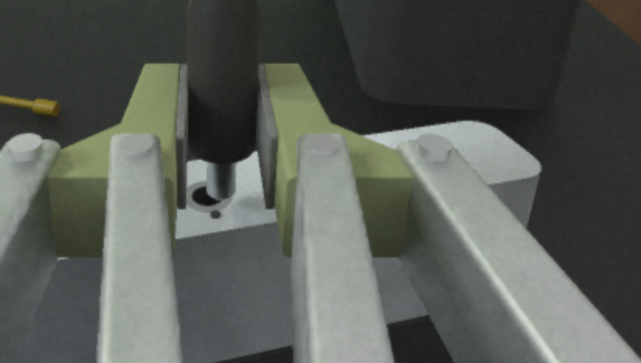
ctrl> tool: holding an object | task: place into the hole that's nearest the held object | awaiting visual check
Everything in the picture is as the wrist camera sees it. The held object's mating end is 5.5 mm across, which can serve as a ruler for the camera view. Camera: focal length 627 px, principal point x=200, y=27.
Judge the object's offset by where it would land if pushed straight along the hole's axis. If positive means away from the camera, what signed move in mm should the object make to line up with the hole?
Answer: +3.3 mm

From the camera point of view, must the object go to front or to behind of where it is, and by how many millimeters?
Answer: To behind, 3.3 mm

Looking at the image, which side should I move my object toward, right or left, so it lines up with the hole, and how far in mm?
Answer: Left, 2.6 mm

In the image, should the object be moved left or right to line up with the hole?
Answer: Left

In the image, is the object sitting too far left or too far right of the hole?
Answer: Right
